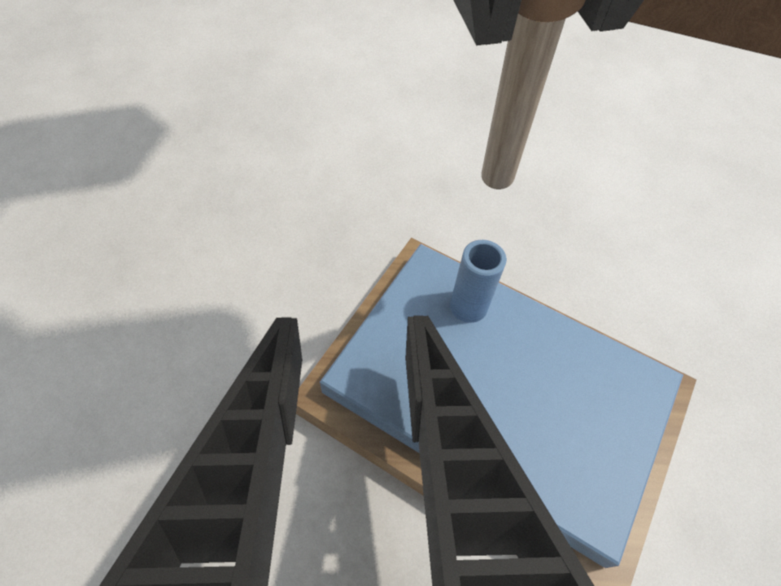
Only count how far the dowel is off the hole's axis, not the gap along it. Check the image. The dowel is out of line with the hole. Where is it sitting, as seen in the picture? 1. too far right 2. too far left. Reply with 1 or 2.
2
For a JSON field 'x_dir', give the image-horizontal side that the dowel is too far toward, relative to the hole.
left
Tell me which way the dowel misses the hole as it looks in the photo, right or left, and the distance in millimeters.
Left, 2.6 millimeters
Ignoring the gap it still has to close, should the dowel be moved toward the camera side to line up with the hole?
Yes
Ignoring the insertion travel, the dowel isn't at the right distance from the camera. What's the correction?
Bring it closer to the camera.
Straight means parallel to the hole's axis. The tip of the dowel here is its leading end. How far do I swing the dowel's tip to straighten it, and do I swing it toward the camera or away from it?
13°, toward the camera
